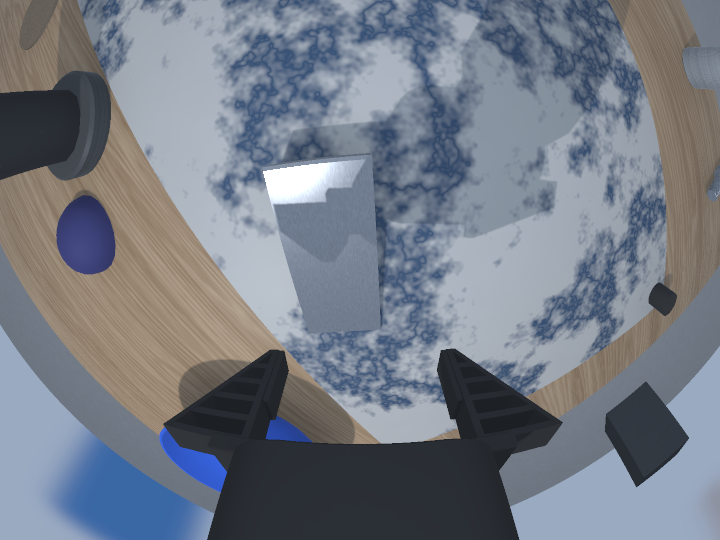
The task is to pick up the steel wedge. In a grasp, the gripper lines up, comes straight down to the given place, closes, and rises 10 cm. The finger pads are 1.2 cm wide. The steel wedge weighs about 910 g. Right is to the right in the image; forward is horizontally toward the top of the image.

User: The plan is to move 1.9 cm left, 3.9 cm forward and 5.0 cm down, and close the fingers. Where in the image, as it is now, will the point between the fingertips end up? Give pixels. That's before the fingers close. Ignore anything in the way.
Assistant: [326, 235]

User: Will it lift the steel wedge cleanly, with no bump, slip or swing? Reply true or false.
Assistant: false

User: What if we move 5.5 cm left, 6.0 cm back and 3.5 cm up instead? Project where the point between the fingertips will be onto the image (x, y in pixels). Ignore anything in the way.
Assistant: [253, 484]

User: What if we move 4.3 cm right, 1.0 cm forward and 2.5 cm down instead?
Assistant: [450, 309]

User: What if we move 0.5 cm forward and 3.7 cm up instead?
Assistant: [363, 429]

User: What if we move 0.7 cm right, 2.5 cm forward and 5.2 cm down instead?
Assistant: [375, 259]

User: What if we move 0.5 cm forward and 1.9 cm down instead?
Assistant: [362, 326]

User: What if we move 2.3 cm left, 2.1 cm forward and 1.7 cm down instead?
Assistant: [310, 298]

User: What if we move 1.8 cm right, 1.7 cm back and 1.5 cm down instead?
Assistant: [398, 365]

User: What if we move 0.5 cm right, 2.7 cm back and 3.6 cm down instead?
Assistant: [370, 353]
